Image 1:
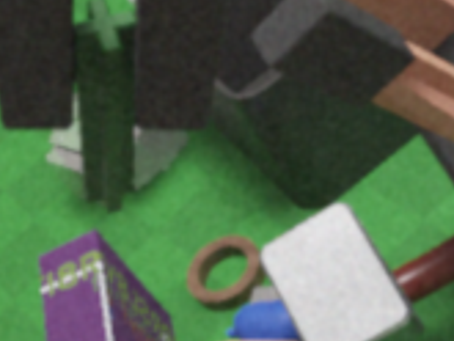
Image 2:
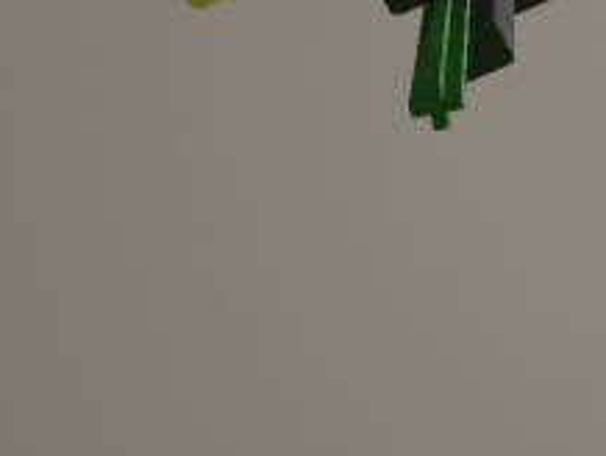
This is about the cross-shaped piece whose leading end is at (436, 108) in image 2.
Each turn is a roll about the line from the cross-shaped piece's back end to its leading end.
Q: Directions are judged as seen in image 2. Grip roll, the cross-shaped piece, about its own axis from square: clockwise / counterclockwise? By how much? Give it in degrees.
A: 16 deg clockwise

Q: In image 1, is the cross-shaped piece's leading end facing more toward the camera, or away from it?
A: Away

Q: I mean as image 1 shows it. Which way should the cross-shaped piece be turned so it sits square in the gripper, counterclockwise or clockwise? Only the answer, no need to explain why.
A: Clockwise

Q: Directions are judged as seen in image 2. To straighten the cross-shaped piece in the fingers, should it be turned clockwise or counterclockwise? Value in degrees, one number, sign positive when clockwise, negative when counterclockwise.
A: -16

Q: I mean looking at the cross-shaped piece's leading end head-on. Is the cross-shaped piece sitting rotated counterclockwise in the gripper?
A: No
